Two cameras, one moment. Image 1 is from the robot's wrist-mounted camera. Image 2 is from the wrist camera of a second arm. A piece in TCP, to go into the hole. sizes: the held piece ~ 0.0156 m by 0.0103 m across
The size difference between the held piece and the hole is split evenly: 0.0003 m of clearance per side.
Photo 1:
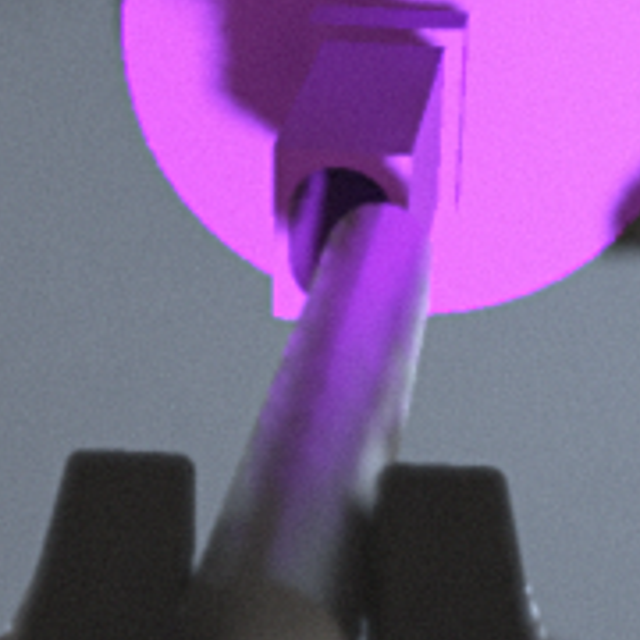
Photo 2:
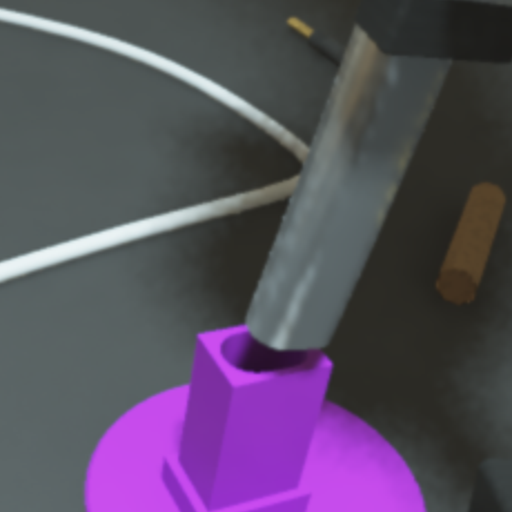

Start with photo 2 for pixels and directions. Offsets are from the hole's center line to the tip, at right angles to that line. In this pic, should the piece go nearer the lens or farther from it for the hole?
Farther
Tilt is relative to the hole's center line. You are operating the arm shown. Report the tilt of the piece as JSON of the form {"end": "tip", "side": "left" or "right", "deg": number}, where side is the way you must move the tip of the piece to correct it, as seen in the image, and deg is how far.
{"end": "tip", "side": "right", "deg": 8}
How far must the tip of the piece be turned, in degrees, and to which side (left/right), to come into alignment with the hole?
8 degrees, right
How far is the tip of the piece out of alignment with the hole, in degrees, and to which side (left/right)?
8 degrees, left
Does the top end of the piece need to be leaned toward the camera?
Yes
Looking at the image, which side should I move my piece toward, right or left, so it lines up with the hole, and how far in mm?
Left, 3.2 mm
